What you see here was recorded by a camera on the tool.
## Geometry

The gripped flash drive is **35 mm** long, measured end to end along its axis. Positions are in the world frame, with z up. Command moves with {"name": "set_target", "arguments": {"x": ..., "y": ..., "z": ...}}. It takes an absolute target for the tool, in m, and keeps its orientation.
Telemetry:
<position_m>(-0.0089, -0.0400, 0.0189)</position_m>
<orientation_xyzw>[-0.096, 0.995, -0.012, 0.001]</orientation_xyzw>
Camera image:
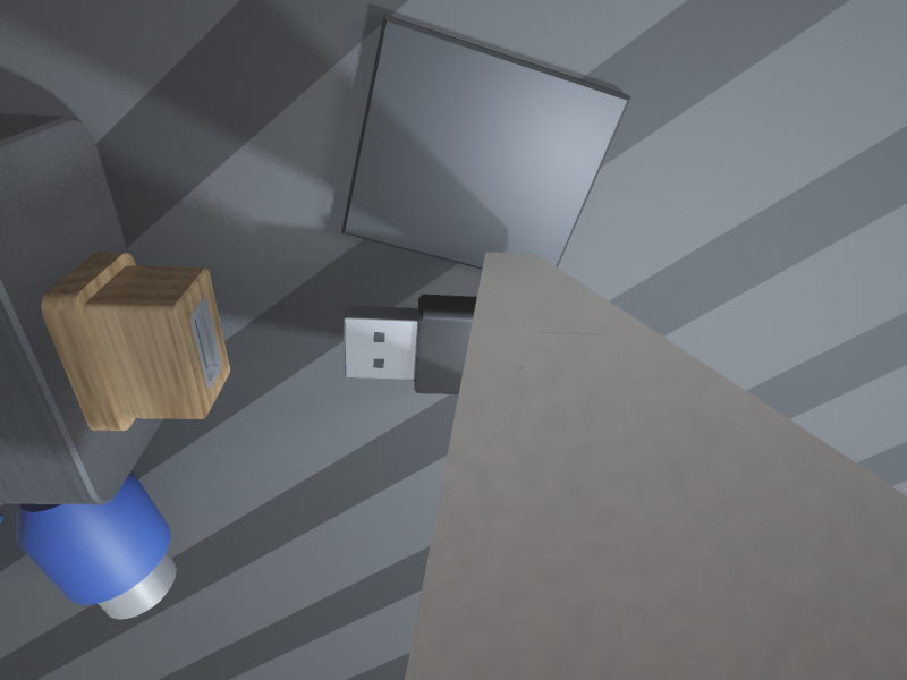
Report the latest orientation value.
[-0.096, 0.995, -0.012, 0.001]
